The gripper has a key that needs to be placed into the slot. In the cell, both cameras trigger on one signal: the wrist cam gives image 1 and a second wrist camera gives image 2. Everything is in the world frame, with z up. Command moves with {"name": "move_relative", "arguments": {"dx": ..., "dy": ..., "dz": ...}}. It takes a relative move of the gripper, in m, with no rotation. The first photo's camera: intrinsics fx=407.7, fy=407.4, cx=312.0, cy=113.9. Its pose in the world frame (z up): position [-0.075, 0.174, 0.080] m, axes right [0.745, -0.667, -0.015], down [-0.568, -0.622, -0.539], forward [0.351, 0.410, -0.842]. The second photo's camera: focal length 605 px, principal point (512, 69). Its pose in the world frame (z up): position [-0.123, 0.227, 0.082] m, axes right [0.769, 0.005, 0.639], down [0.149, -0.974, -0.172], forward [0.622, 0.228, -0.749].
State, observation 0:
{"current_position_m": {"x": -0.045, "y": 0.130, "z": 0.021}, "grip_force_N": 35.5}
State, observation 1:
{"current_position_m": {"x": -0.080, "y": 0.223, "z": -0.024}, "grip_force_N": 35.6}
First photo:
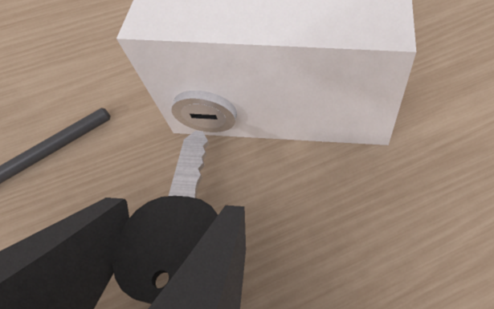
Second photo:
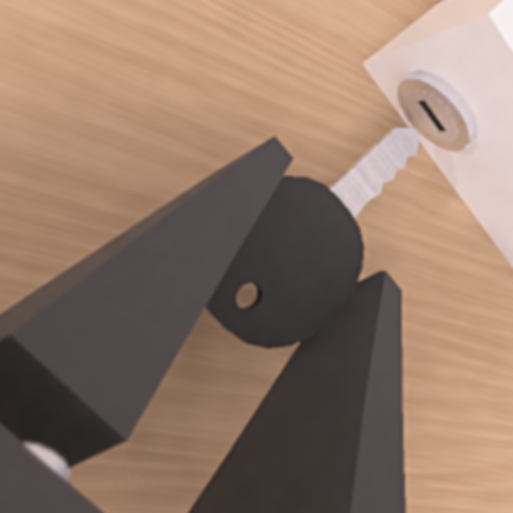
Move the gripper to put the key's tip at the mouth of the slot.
{"name": "move_relative", "arguments": {"dx": 0.004, "dy": 0.004, "dz": 0.000}}
